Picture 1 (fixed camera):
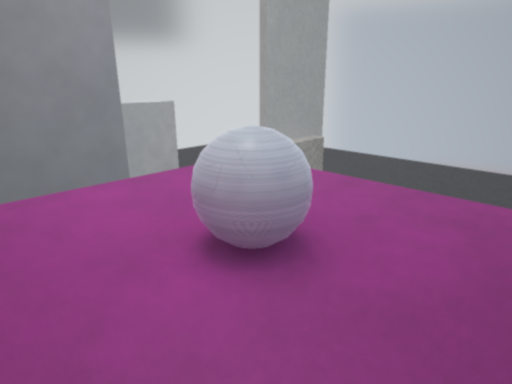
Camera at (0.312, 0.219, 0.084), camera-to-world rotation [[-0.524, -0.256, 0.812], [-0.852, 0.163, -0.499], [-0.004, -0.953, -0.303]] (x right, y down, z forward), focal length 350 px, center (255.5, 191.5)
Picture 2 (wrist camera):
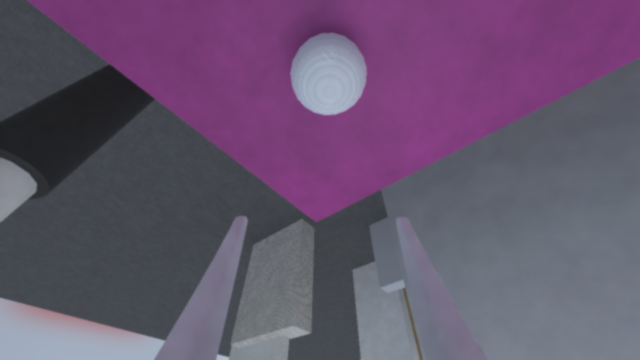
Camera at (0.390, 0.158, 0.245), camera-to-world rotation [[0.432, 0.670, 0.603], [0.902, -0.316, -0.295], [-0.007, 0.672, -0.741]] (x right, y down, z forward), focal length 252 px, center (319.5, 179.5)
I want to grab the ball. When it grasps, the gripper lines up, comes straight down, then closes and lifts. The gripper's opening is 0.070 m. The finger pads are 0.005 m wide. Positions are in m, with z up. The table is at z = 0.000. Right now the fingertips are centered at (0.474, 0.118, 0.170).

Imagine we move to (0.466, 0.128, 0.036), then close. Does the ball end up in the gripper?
Yes

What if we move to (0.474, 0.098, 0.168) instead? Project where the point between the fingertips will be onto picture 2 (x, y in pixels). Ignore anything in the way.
(285, 227)

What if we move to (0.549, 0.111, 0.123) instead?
(355, 230)

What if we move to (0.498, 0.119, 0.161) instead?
(341, 231)

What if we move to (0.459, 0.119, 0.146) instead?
(311, 163)
